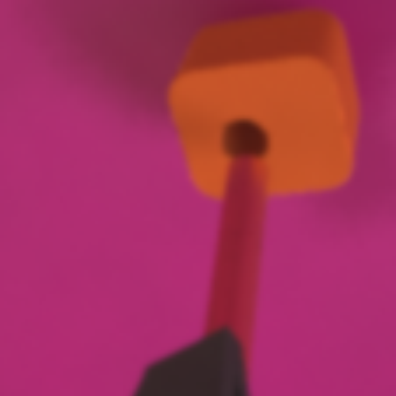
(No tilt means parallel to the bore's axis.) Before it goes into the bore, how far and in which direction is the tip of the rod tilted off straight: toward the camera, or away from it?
10.8° toward the camera
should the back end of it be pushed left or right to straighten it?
left
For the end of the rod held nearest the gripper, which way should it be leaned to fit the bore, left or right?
left
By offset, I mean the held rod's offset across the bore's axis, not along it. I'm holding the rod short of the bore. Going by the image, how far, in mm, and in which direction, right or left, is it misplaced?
2.1 mm, right
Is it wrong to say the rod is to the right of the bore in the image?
No
